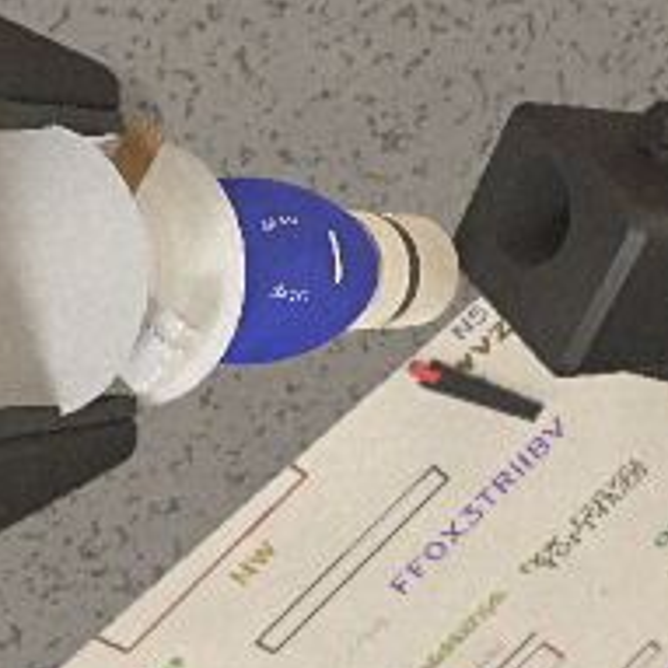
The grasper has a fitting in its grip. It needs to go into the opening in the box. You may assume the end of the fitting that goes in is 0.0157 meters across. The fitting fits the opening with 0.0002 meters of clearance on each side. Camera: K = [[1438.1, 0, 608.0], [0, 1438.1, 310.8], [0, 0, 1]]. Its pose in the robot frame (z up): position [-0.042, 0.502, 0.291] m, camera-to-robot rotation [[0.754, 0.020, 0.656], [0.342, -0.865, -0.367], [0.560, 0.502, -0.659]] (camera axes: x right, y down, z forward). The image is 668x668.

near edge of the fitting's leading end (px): (458, 271)
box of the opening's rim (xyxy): [492, 152, 570, 267]
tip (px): (413, 270)
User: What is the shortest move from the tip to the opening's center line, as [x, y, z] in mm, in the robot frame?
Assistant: [0.9, 14.3, 8.5]
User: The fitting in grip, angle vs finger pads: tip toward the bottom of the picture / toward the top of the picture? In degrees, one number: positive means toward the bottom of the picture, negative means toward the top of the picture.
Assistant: +2
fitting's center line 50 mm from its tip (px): (180, 270)
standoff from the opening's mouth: 10 mm
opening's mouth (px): (530, 210)
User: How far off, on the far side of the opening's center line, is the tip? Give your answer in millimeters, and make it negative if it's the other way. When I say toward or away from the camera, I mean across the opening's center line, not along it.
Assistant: +14
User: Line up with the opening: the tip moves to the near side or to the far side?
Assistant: near side
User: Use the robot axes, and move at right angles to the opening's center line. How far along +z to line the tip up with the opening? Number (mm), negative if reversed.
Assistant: +8
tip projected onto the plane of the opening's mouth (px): (464, 269)
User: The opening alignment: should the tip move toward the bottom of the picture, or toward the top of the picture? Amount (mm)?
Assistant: up, 9 mm
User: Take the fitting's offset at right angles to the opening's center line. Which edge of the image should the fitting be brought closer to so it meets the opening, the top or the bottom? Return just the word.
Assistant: top
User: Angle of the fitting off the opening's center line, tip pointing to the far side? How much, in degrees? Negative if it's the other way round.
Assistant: +21
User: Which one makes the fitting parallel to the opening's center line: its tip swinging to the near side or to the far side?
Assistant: near side
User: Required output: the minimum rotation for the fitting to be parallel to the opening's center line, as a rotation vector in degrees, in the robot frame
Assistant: [1, -18, 11]
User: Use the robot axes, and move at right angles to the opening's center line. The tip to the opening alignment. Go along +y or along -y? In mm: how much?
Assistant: +y, 14 mm
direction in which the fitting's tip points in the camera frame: [0.39, -0.03, 0.92]
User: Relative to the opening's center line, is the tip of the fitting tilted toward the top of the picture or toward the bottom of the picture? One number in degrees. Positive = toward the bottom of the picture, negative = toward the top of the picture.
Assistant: +1
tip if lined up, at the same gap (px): (478, 208)
